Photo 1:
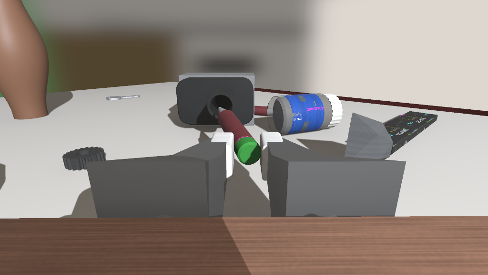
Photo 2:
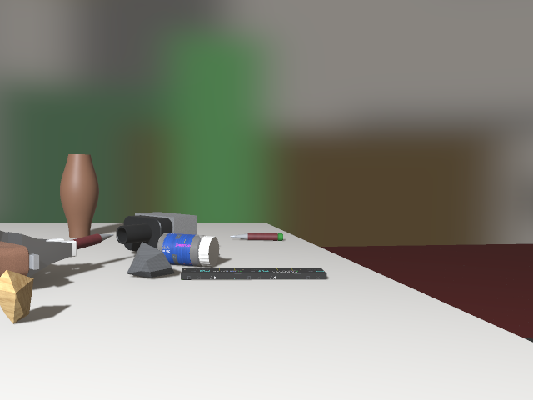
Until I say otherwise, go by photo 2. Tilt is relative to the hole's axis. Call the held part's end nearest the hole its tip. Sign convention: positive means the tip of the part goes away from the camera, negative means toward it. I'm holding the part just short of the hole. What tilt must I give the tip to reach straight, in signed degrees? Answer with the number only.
-15

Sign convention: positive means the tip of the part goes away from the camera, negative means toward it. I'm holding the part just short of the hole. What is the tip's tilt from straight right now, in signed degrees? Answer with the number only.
15

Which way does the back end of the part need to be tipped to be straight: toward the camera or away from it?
The back end needs to be tipped away from the camera.

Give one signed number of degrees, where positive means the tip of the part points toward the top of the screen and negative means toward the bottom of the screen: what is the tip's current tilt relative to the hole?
6

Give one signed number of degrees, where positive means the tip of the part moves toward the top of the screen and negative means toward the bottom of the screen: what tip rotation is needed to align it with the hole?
-6

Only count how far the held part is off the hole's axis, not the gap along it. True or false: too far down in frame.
False
